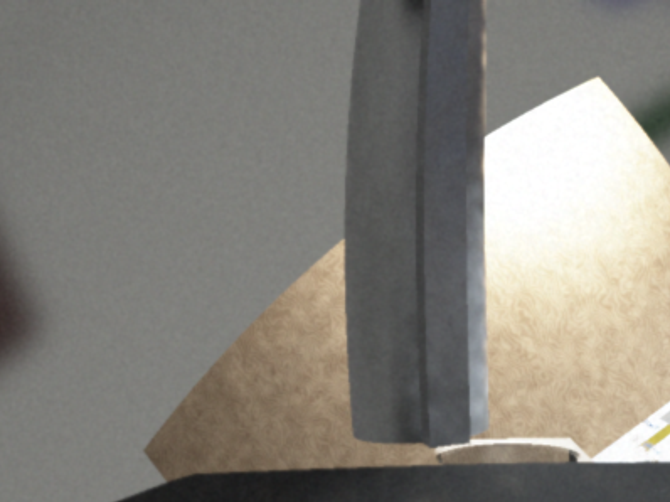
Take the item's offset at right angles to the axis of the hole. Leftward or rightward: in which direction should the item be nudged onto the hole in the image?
Rightward
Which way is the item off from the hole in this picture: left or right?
left
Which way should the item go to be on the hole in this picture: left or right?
right
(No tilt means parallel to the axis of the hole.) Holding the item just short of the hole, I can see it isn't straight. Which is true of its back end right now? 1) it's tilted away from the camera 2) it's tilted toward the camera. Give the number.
2
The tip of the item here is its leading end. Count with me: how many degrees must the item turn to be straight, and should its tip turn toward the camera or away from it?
3 degrees, toward the camera.
